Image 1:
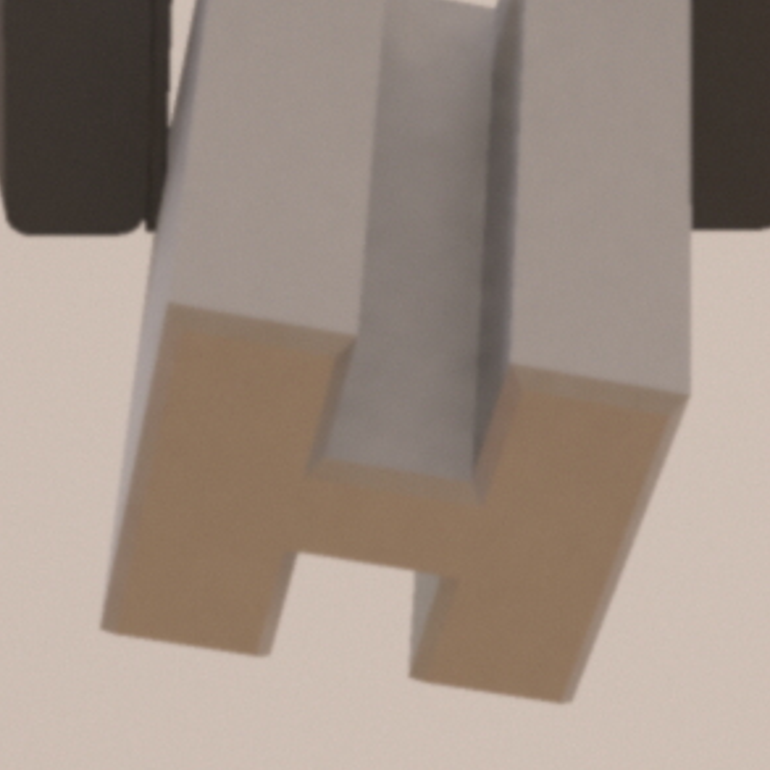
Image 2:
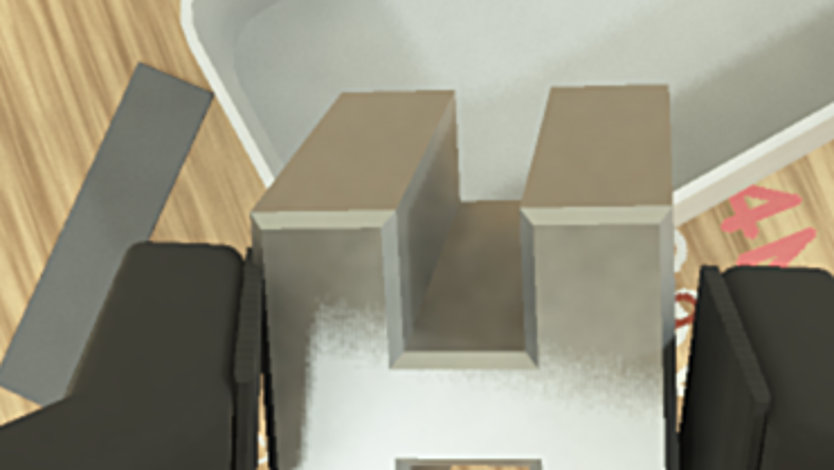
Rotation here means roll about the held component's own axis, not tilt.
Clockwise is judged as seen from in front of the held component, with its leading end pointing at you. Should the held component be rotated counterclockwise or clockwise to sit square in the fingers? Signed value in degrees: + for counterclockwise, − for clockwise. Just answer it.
6
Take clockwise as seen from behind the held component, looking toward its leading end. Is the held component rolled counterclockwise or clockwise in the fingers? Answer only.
counterclockwise
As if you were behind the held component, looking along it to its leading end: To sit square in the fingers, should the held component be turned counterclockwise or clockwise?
clockwise
